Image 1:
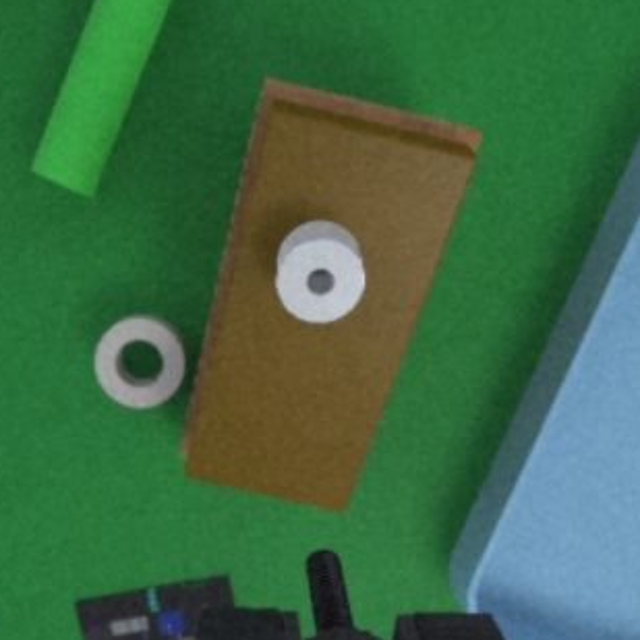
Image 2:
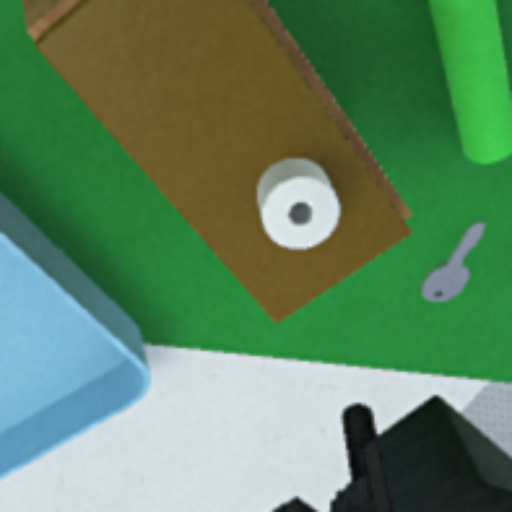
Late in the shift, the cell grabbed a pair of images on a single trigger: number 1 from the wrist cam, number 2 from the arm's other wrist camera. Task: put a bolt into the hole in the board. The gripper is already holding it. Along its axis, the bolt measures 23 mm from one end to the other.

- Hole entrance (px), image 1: (320, 282)
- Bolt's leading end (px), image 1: (322, 561)
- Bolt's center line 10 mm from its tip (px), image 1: (331, 611)
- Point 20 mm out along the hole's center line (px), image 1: (323, 317)
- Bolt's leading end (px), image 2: (357, 414)
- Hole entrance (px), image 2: (300, 214)
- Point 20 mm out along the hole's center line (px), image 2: (313, 248)
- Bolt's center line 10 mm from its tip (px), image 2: (365, 461)
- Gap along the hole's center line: 90.0 mm
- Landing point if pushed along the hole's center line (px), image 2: (283, 191)
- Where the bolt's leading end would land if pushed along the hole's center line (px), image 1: (310, 313)

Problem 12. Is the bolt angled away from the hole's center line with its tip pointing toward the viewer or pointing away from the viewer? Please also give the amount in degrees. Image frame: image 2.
1.4° toward

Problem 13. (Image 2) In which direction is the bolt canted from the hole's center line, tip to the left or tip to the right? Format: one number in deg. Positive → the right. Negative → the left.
5.2

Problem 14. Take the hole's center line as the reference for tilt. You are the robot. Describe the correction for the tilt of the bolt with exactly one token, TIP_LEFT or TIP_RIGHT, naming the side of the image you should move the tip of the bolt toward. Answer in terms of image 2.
TIP_LEFT

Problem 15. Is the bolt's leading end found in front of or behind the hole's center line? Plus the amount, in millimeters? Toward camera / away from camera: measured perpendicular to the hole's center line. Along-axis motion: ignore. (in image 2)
7.4 mm in front

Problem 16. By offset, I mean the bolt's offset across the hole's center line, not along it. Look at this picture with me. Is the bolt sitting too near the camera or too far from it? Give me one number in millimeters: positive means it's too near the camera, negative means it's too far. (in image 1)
-7.3 mm
